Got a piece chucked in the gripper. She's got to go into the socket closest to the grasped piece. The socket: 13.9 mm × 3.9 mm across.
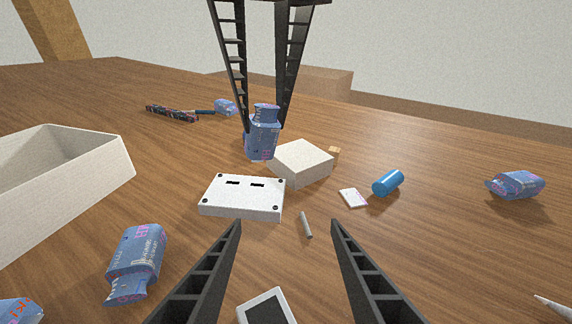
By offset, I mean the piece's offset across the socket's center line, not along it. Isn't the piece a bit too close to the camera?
No
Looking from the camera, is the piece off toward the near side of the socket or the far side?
Far side
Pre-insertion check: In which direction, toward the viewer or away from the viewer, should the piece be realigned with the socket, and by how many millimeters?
Toward the viewer, 4 mm
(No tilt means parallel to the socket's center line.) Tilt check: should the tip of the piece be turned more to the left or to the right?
right
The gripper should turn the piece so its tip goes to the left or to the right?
So the tip goes to the right.
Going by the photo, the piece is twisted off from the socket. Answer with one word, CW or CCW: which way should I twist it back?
CW
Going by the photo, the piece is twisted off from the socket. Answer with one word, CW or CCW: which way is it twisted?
CCW
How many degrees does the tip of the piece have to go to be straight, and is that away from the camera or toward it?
3°, toward the camera
